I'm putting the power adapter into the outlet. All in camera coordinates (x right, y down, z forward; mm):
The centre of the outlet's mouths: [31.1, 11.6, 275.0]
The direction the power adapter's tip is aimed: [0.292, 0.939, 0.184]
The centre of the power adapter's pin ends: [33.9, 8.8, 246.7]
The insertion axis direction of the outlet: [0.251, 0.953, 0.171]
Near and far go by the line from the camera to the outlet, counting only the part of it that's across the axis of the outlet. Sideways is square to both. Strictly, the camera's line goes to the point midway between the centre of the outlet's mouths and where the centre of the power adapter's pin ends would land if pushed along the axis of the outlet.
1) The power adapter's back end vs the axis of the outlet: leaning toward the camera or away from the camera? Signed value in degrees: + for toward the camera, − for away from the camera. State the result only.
1
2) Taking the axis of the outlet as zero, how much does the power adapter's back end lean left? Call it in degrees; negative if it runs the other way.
2
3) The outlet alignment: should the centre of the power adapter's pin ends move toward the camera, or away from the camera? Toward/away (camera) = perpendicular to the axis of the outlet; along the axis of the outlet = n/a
Away
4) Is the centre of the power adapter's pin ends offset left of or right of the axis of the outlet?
Right
